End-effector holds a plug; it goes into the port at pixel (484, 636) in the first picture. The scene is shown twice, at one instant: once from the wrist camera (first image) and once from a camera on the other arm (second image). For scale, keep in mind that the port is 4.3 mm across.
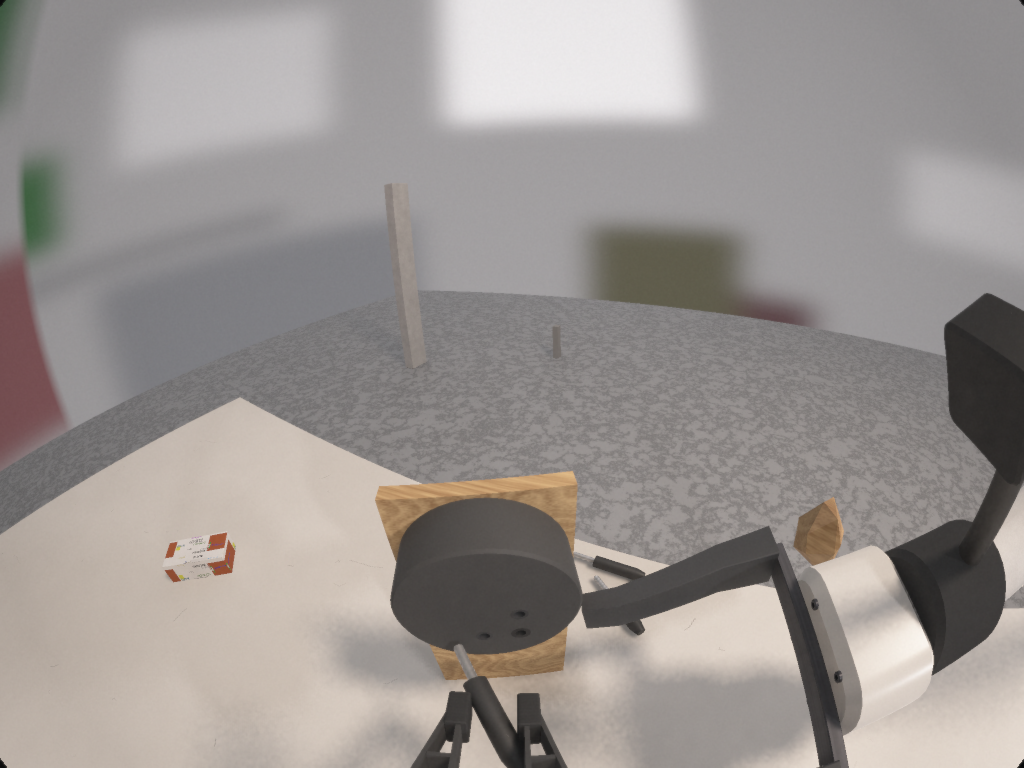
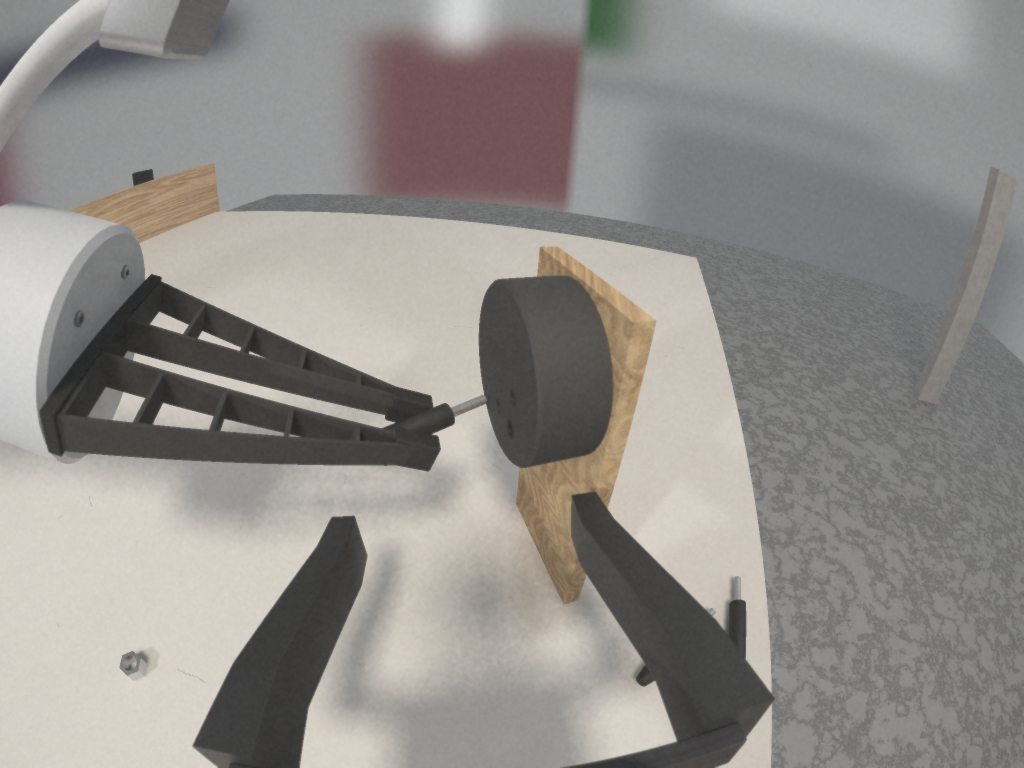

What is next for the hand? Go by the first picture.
Swing the plug's rear end 21° left and 2° farther from the camera, pivoting on its leading end. Shift the plug 11 mm right and 4 mm closer to the camera. Then guide it straight in.
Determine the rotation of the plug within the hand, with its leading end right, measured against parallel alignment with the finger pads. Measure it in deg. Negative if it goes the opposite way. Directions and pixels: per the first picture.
-26
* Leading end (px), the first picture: (457, 646)
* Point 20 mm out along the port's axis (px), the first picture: (486, 680)
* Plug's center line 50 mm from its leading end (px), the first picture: (512, 753)
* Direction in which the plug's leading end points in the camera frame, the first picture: [-0.43, -0.34, 0.83]
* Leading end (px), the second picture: (485, 398)
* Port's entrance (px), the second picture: (498, 407)
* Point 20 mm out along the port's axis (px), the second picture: (448, 415)
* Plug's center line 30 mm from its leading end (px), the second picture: (422, 425)
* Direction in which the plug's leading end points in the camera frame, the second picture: [0.77, -0.32, 0.56]
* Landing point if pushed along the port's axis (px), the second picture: (490, 398)
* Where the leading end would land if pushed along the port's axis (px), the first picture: (457, 641)
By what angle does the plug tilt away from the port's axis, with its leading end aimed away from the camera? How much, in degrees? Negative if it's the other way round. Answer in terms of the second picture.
17
